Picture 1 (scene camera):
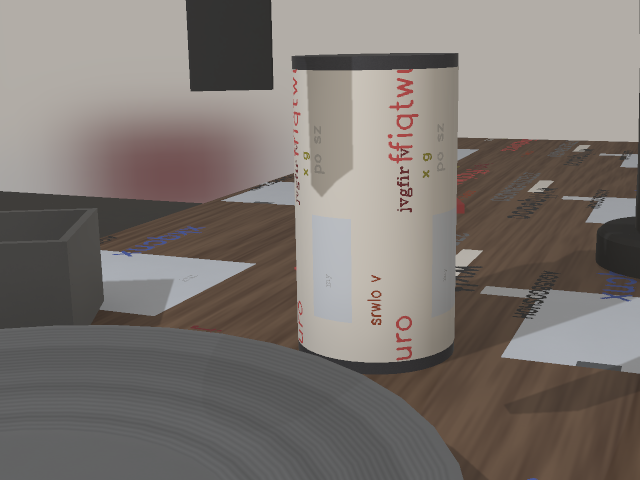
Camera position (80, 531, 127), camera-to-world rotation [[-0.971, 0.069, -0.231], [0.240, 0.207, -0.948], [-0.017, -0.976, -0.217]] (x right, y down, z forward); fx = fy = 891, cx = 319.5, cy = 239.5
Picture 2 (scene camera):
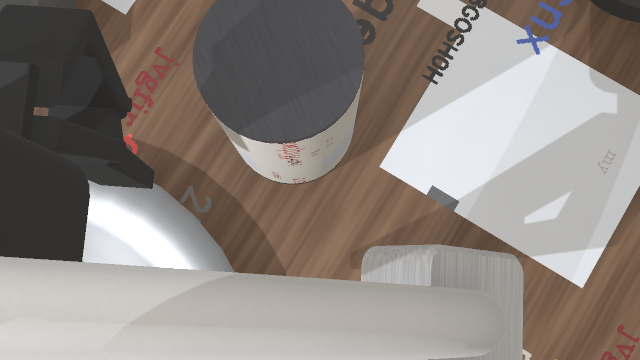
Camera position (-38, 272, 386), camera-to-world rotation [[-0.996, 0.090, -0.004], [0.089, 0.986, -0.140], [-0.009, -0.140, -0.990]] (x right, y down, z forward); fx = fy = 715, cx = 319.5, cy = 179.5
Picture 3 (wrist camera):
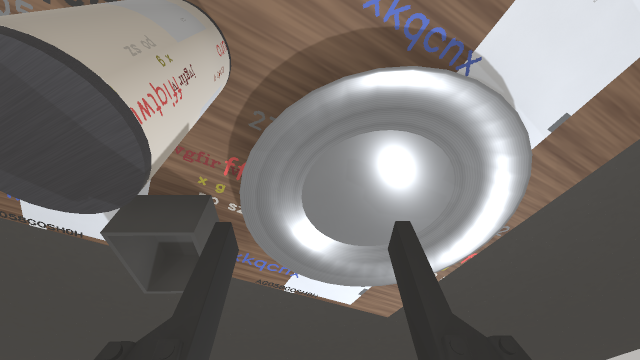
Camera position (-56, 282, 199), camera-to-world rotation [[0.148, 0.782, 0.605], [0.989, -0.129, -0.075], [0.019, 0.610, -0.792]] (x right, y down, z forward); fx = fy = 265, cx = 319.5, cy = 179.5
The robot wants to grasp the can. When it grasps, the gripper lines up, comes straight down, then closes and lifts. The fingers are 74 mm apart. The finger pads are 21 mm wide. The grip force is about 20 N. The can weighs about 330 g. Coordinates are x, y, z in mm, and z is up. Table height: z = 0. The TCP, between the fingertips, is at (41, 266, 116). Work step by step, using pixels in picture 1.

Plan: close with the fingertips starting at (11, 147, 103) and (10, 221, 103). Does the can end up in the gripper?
Open fingertips: (264, 100) and (303, 112)
Their height above the table: 103 mm
Way in: clear.
The fingers overlap it by 19 mm from their tips.
They meet a corner or a slope.
That's too steep for friction to hold.
Answer: No
